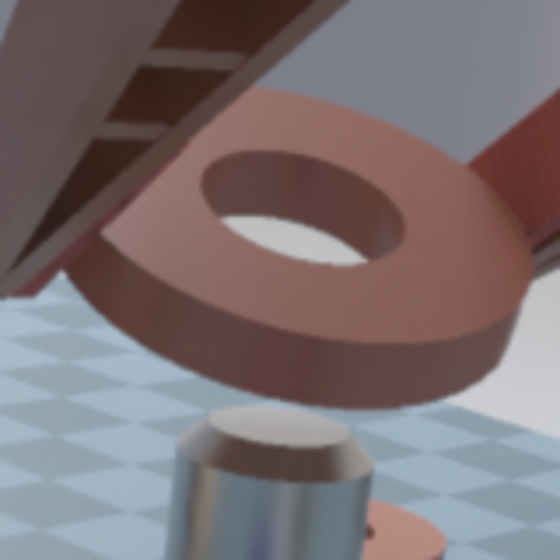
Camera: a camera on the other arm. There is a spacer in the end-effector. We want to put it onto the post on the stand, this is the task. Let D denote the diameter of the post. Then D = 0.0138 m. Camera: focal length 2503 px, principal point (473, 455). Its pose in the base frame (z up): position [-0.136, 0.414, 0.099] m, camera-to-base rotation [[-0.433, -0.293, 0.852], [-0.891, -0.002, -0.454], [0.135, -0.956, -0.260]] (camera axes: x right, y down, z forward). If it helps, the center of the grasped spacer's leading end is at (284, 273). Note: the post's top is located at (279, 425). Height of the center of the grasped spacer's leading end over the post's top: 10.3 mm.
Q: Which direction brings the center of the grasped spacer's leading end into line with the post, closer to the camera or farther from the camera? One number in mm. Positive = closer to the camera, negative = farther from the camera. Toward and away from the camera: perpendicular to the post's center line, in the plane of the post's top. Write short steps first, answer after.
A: Lower end at (284, 273), post at (279, 425)
Gap along the axis ≈ 10.3 mm
Pushed straight on, it lands at (267, 417)
Its miss has a component of 7.0 px farther from the camera
Scale that way ≈ 3.71 px/mm
Offset = 7.0 / 3.71 = 1.9 mm
=> +1.9
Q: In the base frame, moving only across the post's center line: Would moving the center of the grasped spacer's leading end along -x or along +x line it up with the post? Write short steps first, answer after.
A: Move right ≈ 0.9 mm, along [-0.39, -0.92, 0.00]
Move farther from the camera ≈ -1.9 mm, along [0.92, -0.39, 0.00]
x: 0.9 × -0.39 + -1.9 × 0.92 = -2.1 mm
=> -x
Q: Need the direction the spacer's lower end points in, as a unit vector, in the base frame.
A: [0.35, 0.00, -0.94]
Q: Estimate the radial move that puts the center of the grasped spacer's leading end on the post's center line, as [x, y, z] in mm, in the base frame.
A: [-2.1, 0.0, 0.0]
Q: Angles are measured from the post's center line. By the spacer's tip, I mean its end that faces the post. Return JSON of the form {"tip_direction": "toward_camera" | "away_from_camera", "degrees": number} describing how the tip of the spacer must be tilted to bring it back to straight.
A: {"tip_direction": "toward_camera", "degrees": 19}
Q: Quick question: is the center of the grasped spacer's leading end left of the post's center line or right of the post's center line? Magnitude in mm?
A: 0.9 mm left
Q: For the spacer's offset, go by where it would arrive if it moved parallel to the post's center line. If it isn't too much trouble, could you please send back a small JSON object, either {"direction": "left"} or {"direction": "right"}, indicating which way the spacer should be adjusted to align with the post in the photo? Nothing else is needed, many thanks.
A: {"direction": "right"}
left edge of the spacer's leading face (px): (51, 215)
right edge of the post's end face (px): (349, 433)
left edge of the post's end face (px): (208, 417)
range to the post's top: 17.3 cm
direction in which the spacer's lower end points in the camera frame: [-0.28, 0.79, 0.54]
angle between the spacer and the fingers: 34°
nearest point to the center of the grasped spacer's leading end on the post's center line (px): (296, 280)
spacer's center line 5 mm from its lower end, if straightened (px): (293, 201)
